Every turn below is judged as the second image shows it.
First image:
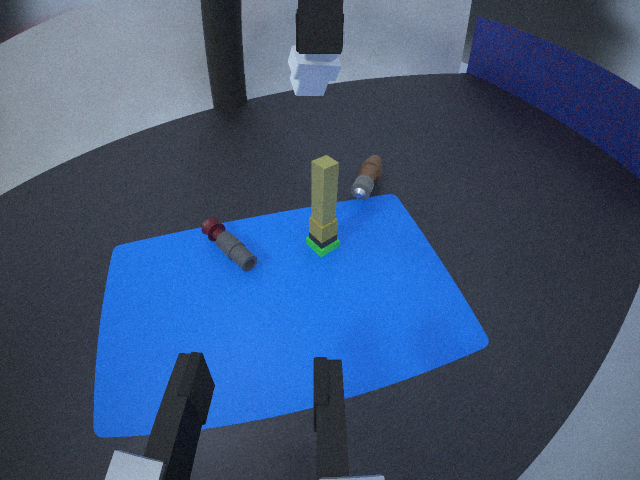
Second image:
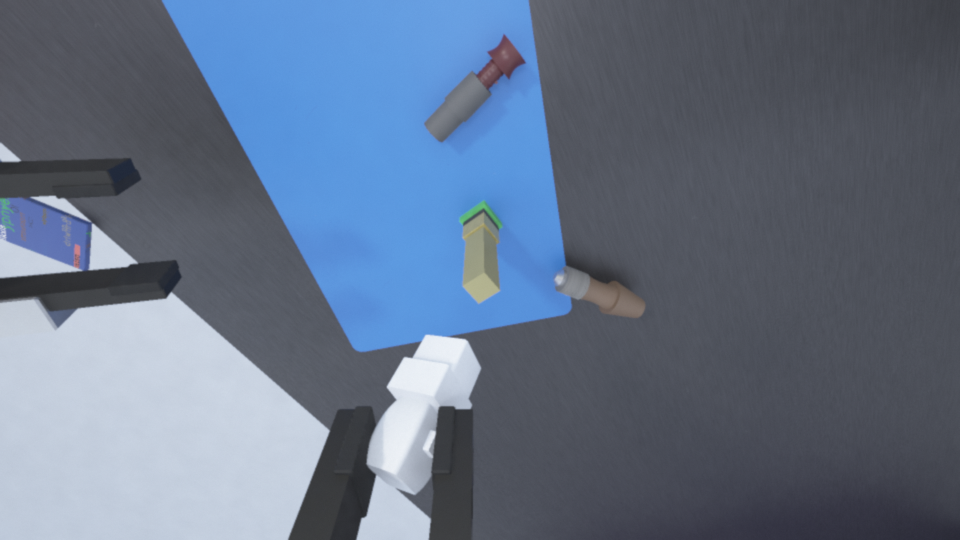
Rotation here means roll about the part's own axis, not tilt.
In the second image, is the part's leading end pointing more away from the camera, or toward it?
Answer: away
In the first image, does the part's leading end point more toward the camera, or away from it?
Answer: away
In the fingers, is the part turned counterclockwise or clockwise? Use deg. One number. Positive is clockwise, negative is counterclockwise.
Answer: -18.2
